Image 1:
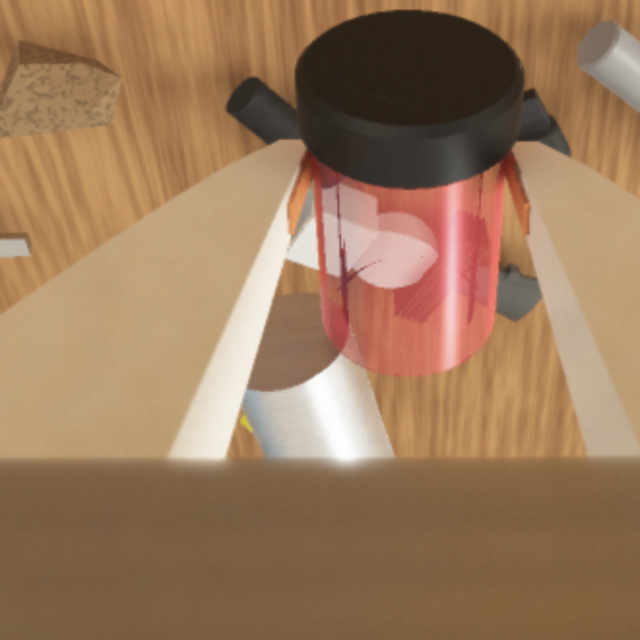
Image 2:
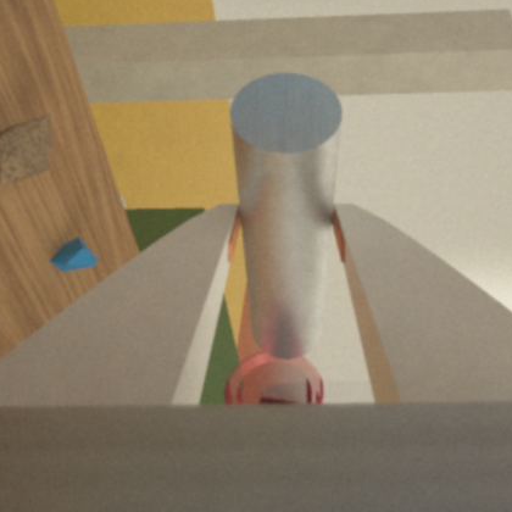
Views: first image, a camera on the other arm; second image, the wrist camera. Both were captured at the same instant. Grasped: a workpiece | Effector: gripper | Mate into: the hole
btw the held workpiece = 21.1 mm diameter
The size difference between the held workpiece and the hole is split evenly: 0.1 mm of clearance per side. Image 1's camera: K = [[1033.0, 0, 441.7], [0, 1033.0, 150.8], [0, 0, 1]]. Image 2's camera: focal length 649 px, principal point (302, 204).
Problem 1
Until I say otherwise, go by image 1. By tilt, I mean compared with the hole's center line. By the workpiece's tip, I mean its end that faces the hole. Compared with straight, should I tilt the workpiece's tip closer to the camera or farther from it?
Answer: Closer to the camera.
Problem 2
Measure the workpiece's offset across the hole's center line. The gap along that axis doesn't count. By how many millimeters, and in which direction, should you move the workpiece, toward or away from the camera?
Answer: 1.9 mm away from the camera
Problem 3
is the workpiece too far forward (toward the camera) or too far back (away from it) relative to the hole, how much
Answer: too far forward, 1.9 mm
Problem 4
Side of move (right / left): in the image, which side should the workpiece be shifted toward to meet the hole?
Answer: Right
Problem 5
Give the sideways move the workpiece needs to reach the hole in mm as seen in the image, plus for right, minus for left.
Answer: +20.0 mm
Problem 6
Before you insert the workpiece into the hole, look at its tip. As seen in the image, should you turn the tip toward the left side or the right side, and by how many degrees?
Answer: The right side, 12 degrees
